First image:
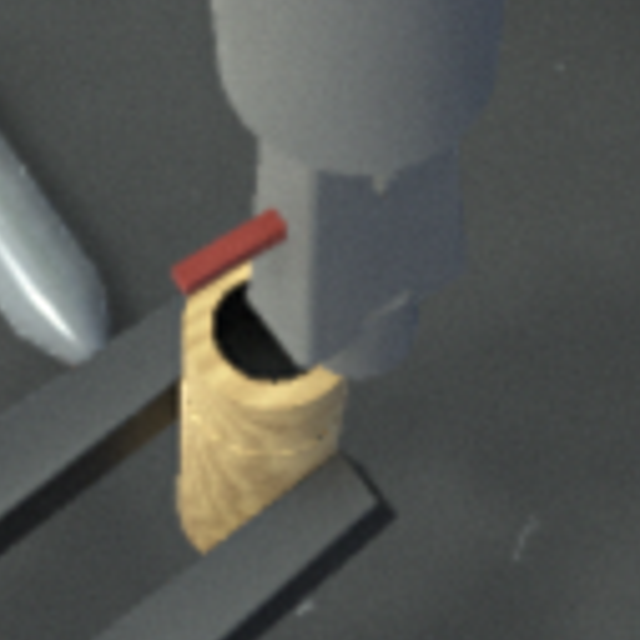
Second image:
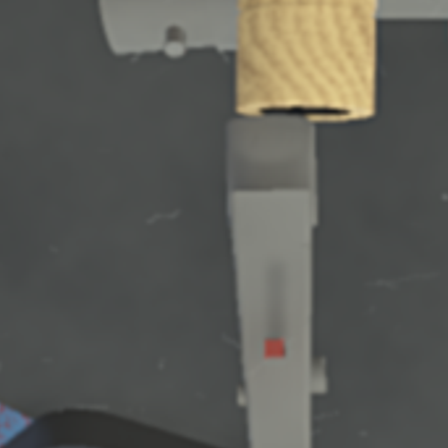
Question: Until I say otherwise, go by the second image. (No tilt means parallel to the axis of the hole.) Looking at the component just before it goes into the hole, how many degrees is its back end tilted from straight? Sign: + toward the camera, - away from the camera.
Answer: +4°
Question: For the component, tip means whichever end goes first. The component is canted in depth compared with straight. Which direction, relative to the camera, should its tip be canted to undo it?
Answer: Toward the camera
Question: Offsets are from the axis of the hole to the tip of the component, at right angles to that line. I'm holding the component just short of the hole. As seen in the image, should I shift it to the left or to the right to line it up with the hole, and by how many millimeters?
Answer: To the right, 3.9 mm
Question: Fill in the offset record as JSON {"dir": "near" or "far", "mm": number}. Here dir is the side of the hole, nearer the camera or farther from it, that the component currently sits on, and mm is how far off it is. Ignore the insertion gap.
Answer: {"dir": "far", "mm": 6.1}
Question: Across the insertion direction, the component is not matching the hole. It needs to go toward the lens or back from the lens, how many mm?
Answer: Toward the lens, 6.1 mm.
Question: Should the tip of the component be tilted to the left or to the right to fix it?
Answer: The tip should be tilted to the right.
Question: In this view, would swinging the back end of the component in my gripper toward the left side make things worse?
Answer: No
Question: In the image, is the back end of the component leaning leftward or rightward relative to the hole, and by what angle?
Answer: Rightward, 3°
